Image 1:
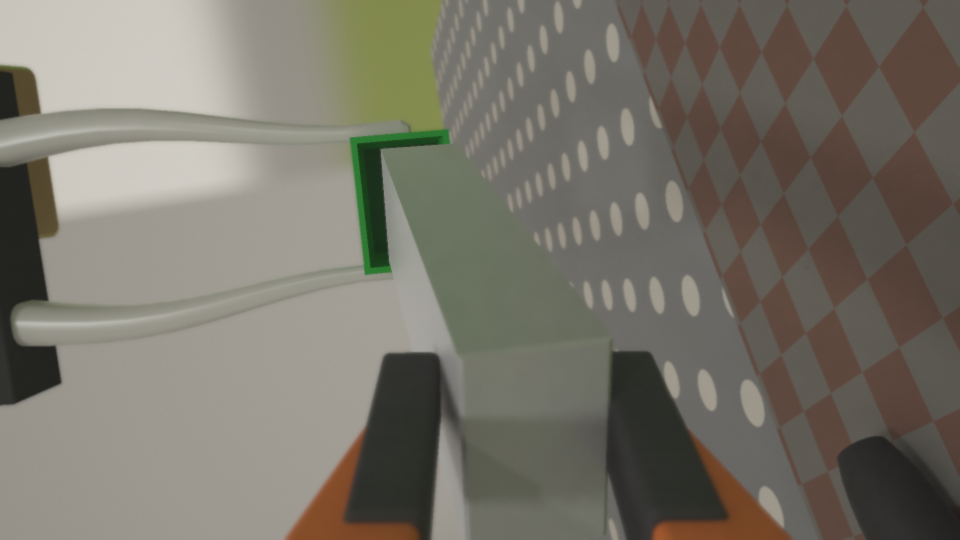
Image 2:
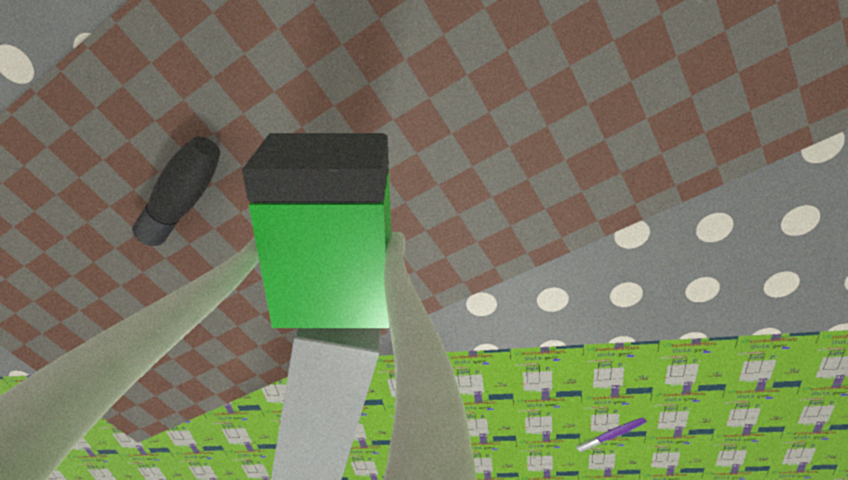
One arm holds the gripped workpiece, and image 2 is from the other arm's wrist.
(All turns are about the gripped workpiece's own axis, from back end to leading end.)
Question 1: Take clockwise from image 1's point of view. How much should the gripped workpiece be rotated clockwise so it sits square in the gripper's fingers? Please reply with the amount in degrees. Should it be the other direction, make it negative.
2
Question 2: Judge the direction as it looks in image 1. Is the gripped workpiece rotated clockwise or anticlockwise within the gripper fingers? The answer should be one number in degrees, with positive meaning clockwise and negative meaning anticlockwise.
-2
